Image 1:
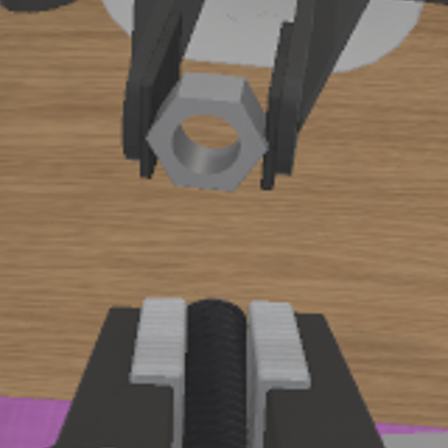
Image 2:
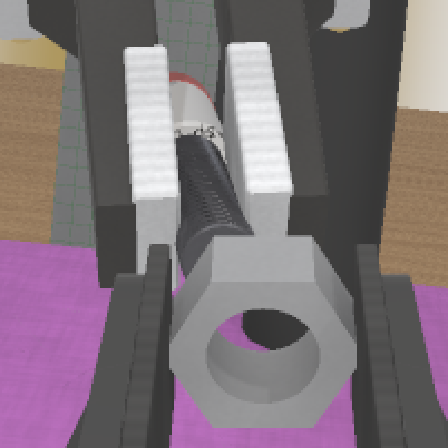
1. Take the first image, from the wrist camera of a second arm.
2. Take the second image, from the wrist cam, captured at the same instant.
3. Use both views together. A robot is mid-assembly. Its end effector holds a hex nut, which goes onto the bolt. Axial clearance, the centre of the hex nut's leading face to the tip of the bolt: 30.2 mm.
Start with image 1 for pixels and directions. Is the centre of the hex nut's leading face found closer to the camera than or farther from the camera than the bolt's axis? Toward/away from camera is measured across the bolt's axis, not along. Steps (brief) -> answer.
Image 1: leading end at (206, 144), bolt at (211, 321)
Image 2: leading end at (263, 306), bolt at (221, 262)
Let g be the gap along the axis, d the offset away from image 1's camera, and s the offset to the right in image 1
s ≈ 0.0 mm
In image 1 it looks 26.9 mm out along the axis: 0.73 g - 0.69 d = 26.9
In image 2 it looks 5.3 mm out along the axis: 0.39 g + 0.87 d - 0.31 s = 5.3
Solving: g = 29.9 mm, d = -7.3 mm
Answer: closer

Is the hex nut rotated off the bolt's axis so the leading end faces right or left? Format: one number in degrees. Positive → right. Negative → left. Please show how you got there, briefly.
Leading end at (206, 144)
10 mm back along its center line: (214, 115)
If it were straight, that would be at (204, 106)
The difference has a component of 9.0 px right
At about 6.37 px/mm, that's 9.0 / 6.37 = 1.4 mm
Its rear end leans asin(1.4 / 10) = 8° that way, so its leading end points left
Answer: -8

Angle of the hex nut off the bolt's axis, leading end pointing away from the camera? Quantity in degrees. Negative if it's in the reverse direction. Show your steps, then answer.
Leading end at (206, 144)
10 mm back along its center line: (214, 115)
If it were straight, that would be at (204, 106)
The difference has a component of 8.3 px farther from the camera
At about 5.06 px/mm, that's 8.3 / 5.06 = 1.6 mm
Its rear end leans asin(1.6 / 10) = 9° that way, so its leading end points closer to the camera
Answer: -9
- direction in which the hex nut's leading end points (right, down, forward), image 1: [-0.13, 0.72, -0.68]
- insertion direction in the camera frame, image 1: [0.01, 0.83, -0.56]
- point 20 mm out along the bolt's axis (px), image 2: (245, 332)
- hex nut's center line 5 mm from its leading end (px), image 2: (263, 335)
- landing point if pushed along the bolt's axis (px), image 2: (224, 204)
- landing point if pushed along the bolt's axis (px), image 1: (210, 283)

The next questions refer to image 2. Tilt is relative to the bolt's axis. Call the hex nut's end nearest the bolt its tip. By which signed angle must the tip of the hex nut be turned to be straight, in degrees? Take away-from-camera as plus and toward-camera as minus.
+6°

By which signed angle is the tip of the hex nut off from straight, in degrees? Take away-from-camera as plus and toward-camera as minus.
-6°
